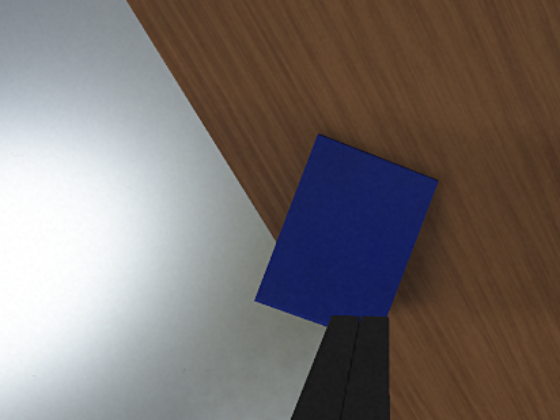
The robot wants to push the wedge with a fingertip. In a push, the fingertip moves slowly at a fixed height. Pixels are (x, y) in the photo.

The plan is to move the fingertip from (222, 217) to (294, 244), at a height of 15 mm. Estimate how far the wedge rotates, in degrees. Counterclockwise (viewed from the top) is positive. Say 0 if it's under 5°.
0
